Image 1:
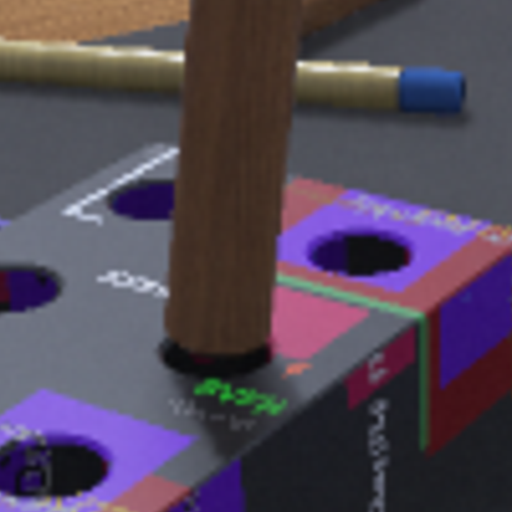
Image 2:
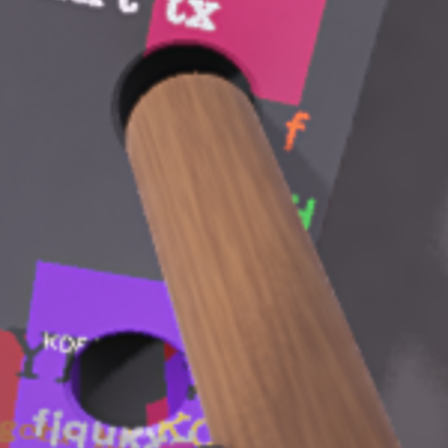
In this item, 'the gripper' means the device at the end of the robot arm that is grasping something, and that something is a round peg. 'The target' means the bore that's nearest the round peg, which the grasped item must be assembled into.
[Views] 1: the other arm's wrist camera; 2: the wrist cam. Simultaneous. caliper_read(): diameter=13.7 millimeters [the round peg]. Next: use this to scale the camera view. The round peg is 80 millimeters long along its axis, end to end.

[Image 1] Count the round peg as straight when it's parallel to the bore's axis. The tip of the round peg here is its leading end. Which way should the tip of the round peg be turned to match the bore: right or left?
Right
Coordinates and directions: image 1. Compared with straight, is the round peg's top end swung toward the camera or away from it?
The top end is swung toward the camera.
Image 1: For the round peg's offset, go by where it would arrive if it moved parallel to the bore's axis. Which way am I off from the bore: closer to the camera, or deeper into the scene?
Closer to the camera.
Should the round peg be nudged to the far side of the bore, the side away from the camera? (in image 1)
Yes
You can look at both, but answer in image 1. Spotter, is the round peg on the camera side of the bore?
Yes
